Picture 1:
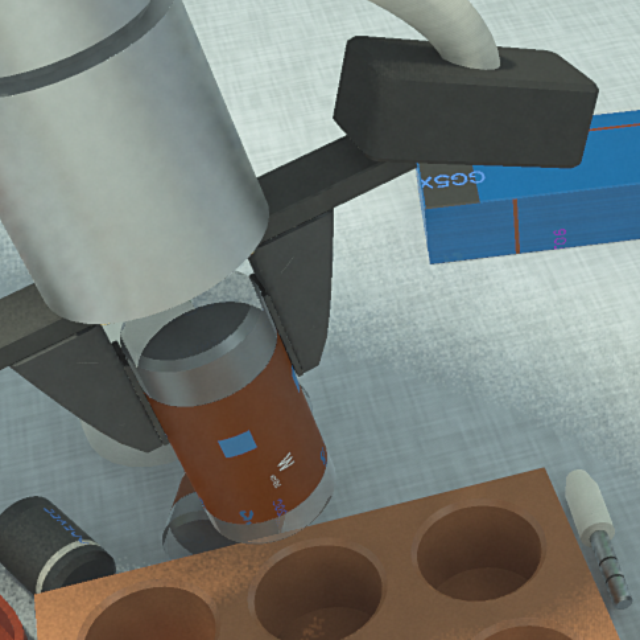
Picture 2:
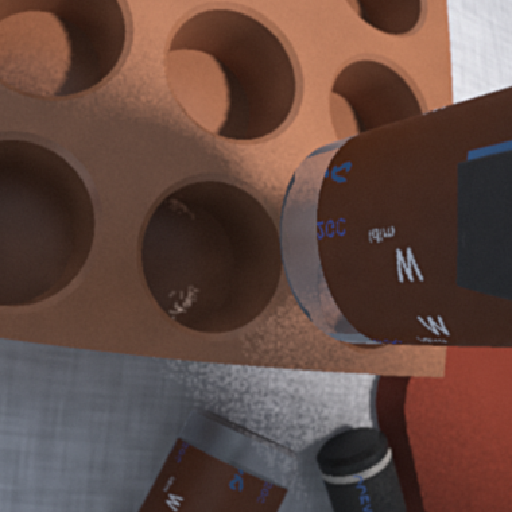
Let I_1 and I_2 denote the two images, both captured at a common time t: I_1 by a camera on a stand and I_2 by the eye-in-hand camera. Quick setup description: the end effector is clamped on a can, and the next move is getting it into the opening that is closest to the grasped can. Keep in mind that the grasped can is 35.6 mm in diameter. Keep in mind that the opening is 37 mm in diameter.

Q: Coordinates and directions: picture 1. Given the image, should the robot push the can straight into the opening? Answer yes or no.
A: No. Tilt the can's back end 9.4° right, pivoting on its leading end. Move the can 6.9 mm right and 0.5 mm away from the camera. Then guide it straight in.
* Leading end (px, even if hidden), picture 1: (274, 495)
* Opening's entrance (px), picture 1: (317, 590)
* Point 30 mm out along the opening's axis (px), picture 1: (304, 518)
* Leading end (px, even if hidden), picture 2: (348, 242)
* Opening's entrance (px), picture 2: (218, 255)
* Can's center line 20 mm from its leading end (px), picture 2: (438, 229)
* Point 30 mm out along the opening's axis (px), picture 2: (281, 243)
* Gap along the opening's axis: 42.1 mm
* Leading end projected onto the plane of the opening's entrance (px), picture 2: (244, 259)
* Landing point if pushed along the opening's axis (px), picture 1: (294, 596)

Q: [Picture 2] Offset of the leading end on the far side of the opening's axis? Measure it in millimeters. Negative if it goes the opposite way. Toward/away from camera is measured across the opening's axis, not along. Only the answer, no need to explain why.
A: +6.7

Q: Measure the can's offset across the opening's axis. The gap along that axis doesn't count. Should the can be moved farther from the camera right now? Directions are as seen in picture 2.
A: No
